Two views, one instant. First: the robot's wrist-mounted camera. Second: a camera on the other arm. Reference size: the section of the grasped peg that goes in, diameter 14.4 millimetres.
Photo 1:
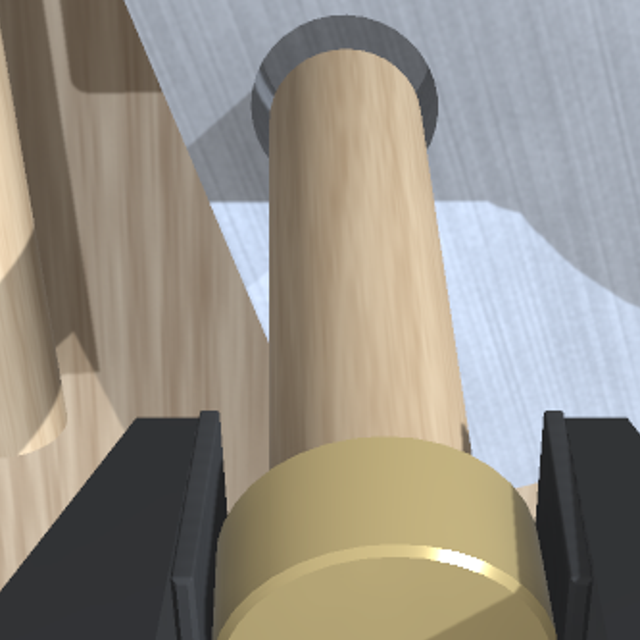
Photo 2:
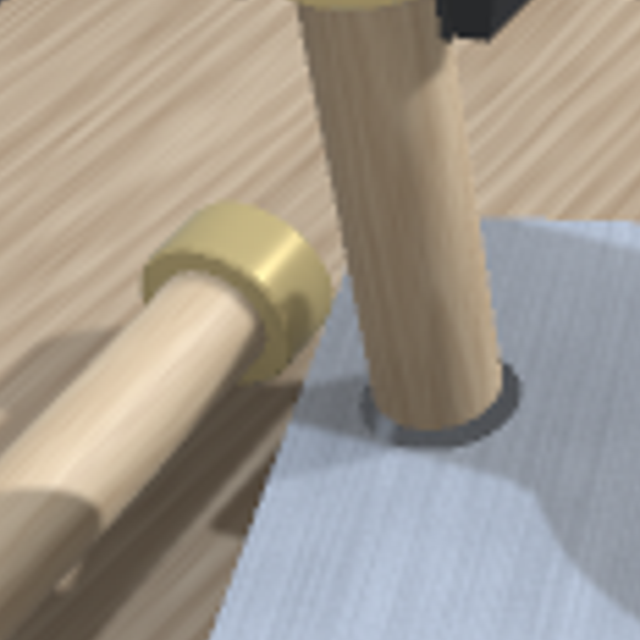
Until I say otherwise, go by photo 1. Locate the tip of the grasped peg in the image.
(345, 122)
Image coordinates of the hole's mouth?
(344, 109)
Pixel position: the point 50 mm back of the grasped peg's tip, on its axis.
(370, 457)
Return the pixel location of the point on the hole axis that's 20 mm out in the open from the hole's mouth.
(342, 202)
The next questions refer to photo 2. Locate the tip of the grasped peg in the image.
(437, 383)
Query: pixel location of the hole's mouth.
(440, 397)
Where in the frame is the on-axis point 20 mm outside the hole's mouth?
(418, 258)
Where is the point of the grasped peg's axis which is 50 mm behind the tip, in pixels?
(377, 32)
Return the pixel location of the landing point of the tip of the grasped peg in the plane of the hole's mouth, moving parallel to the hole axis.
(440, 399)
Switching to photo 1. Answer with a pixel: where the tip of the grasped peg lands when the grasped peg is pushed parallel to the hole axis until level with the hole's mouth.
(345, 112)
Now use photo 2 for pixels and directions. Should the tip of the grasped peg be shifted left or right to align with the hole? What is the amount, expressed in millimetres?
right, 0.1 mm
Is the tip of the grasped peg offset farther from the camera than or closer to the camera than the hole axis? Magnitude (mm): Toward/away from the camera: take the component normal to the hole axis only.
closer, 0.3 mm
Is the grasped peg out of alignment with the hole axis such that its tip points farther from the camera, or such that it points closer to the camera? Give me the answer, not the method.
farther
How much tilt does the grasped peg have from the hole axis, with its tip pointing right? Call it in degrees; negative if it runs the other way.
1
